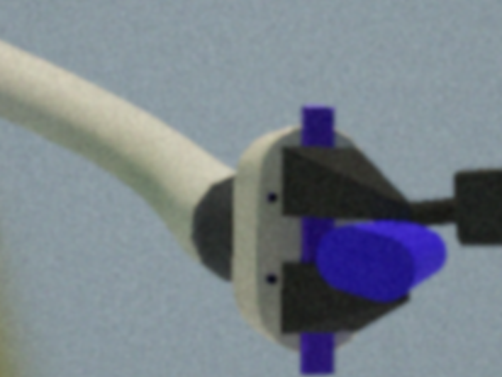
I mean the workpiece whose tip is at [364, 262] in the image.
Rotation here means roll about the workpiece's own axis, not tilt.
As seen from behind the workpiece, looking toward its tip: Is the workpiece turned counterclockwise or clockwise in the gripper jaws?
Counterclockwise
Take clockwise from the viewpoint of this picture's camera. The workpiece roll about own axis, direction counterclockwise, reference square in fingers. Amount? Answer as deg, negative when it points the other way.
-14
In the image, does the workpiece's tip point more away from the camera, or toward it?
Toward
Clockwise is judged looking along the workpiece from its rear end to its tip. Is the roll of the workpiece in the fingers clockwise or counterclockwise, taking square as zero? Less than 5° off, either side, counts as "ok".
Counterclockwise
